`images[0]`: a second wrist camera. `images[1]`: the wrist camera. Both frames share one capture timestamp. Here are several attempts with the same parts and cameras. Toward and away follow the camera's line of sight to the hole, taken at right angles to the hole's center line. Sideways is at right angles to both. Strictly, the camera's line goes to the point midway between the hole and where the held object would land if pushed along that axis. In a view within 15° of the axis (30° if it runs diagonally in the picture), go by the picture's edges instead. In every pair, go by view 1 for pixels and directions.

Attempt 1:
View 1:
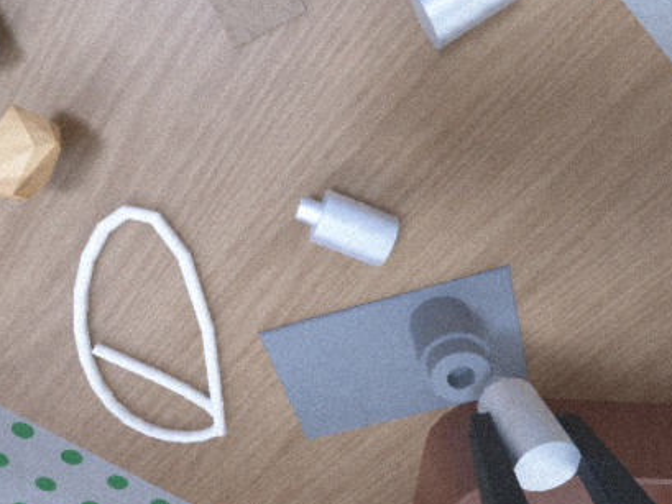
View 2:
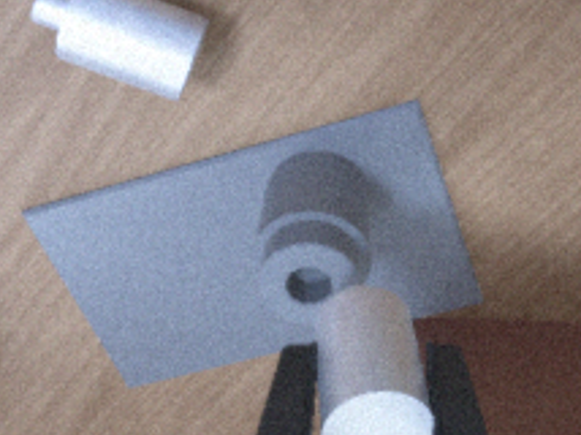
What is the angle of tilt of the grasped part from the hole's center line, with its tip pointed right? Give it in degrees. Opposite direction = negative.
-6

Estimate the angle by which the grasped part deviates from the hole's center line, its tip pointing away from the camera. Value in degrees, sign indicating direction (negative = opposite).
-3

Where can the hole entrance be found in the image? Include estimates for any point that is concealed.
[461, 378]

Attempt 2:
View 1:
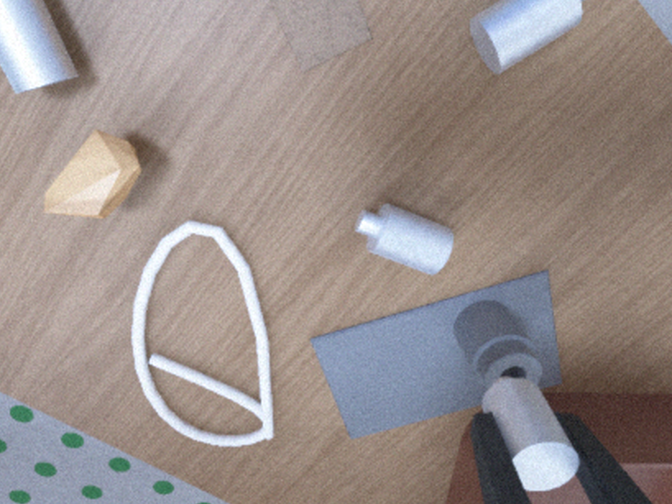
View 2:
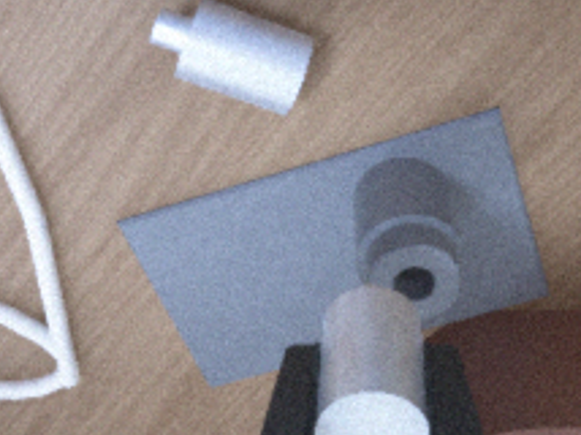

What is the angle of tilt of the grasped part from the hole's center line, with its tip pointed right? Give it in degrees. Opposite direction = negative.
2

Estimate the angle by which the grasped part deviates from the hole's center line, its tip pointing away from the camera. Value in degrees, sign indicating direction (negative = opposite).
2

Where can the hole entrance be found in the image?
[513, 377]

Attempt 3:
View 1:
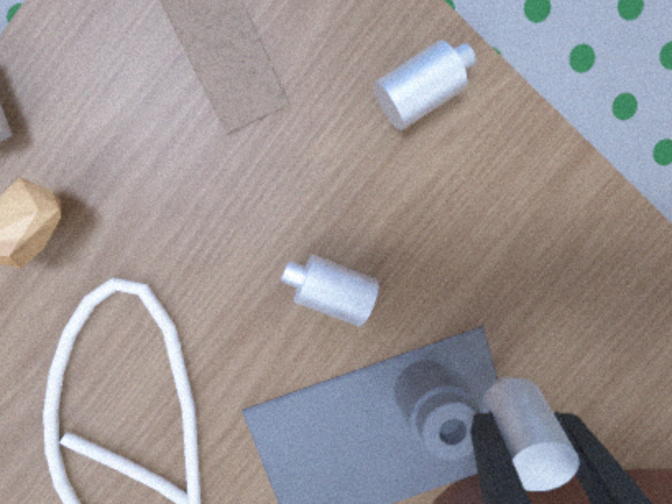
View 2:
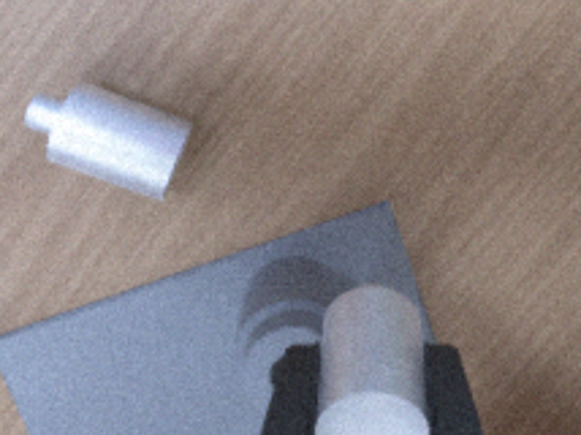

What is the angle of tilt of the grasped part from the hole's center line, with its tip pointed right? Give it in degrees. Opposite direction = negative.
14

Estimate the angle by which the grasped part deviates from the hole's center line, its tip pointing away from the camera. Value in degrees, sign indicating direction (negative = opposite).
-10

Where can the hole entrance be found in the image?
[453, 432]

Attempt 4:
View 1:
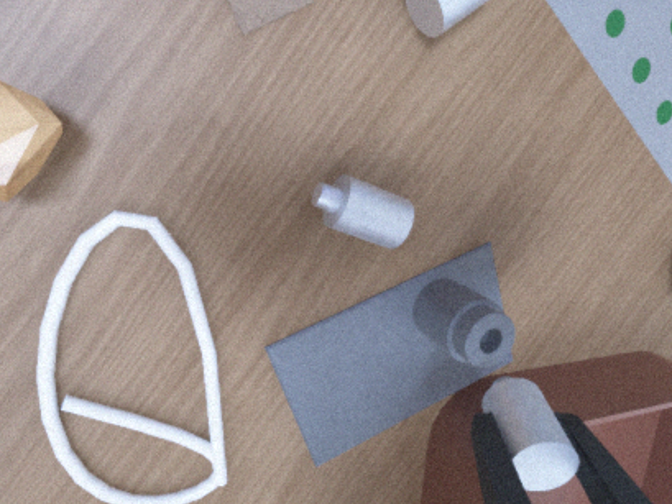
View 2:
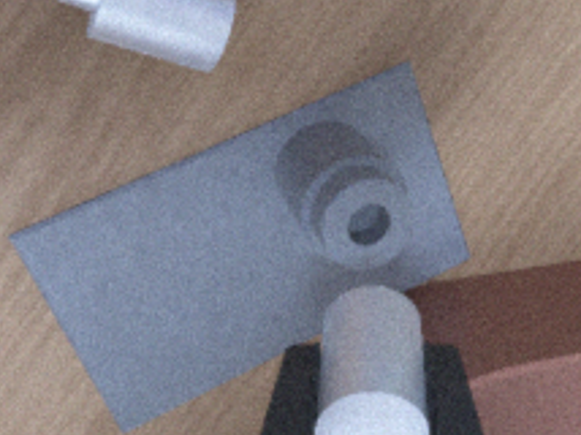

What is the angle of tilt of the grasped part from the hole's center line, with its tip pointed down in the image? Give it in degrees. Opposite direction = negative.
-19

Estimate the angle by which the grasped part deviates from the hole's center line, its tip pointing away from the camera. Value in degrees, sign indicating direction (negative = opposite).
10

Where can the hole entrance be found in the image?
[491, 341]

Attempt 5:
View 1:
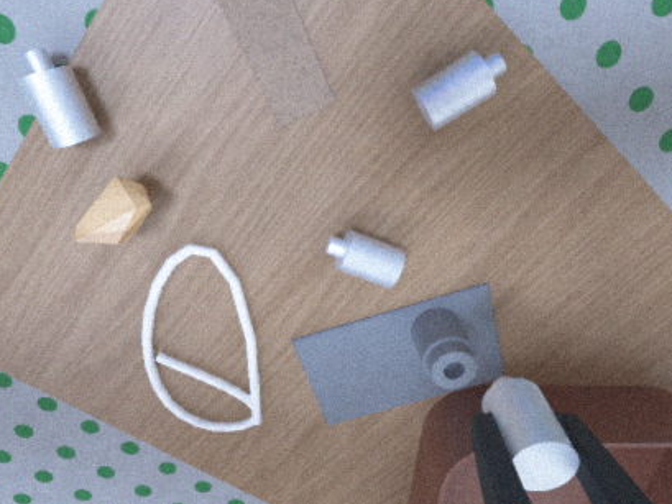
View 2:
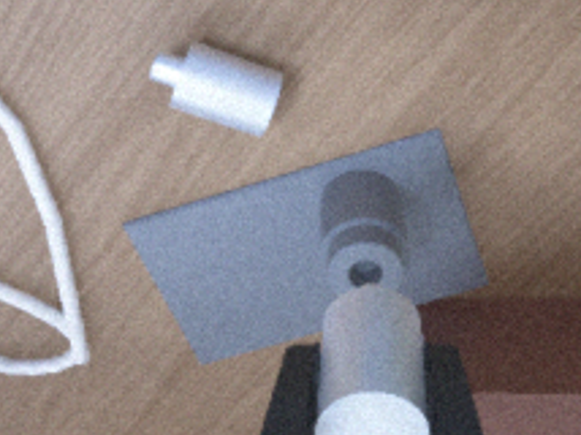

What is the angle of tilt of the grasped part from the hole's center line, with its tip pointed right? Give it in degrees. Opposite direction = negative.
2

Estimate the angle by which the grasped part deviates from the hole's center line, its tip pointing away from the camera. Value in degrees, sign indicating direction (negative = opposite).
2

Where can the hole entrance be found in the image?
[454, 371]

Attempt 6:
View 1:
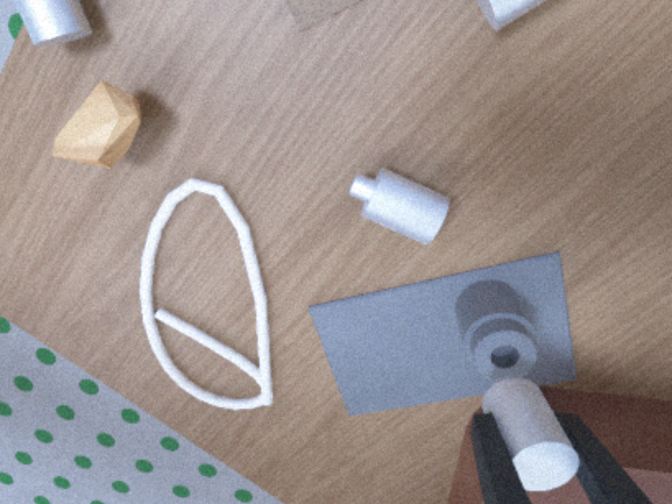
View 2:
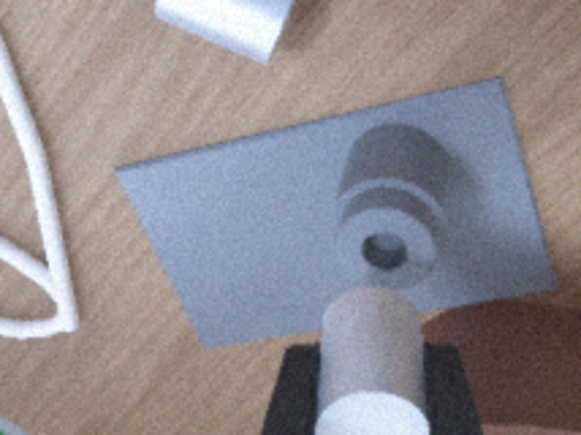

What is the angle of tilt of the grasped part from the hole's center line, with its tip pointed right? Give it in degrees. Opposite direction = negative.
-6

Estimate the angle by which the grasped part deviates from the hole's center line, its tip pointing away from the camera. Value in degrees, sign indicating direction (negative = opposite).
-3

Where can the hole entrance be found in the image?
[505, 357]
